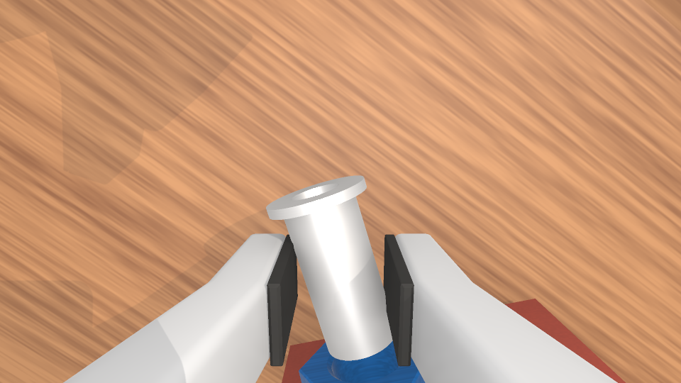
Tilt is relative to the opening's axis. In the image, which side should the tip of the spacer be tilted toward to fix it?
Left
